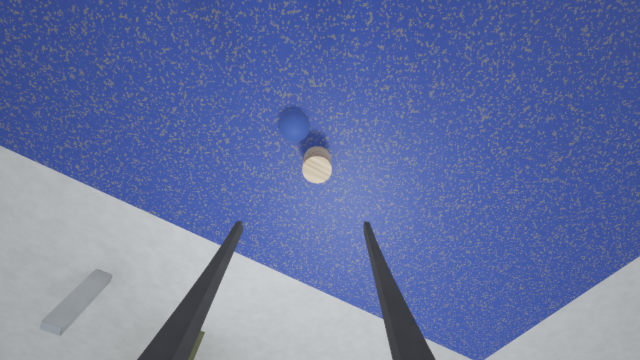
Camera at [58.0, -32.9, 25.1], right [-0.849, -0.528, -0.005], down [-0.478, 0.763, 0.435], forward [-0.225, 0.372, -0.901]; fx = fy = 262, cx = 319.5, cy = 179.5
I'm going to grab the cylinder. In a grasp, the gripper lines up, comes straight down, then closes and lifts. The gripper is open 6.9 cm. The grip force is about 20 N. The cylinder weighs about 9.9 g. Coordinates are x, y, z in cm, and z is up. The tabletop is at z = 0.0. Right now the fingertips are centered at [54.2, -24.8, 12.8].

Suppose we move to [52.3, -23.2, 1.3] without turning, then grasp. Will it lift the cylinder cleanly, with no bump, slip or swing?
No.

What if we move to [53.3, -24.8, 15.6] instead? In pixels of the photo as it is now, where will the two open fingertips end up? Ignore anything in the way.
[244, 267] and [387, 268]

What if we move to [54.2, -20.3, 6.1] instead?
[241, 216] and [321, 216]

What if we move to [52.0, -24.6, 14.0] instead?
[271, 259] and [396, 259]

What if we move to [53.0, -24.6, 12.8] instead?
[259, 237] and [377, 237]

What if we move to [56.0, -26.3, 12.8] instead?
[222, 190] and [352, 191]

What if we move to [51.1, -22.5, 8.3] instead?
[282, 230] and [370, 230]

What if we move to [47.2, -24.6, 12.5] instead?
[341, 273] and [449, 274]

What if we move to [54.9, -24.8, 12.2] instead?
[235, 214] and [353, 214]
